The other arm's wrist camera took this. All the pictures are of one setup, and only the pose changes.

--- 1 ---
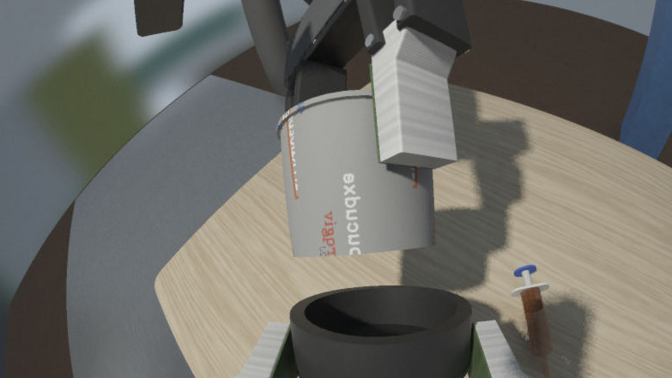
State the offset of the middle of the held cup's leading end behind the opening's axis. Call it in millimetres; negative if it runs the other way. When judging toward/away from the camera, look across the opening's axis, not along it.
-4

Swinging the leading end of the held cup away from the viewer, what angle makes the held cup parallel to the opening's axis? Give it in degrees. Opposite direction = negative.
6

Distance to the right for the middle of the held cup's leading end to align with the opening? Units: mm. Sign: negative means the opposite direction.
5
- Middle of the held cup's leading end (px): (364, 251)
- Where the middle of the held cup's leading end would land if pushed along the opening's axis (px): (367, 309)

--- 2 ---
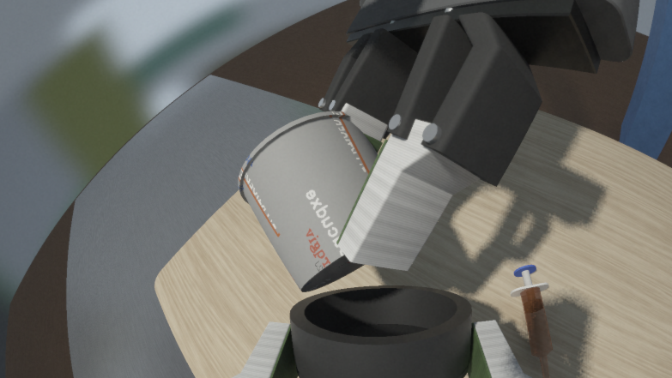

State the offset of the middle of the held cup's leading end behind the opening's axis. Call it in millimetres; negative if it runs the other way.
2

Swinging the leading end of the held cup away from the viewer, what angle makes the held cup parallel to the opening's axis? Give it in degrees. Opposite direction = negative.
17

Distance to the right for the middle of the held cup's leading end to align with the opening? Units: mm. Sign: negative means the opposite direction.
7
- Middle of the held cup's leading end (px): (360, 258)
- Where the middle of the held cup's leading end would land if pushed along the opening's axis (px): (362, 306)

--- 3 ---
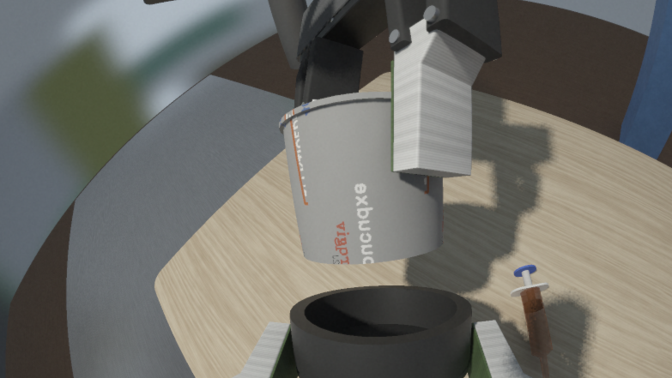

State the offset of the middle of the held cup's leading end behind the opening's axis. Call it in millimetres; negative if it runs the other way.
-2

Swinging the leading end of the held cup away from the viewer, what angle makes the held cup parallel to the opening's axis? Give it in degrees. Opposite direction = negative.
-4

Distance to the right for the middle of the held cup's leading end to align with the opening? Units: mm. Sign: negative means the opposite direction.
2
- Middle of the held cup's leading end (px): (373, 246)
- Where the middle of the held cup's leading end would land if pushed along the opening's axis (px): (375, 308)
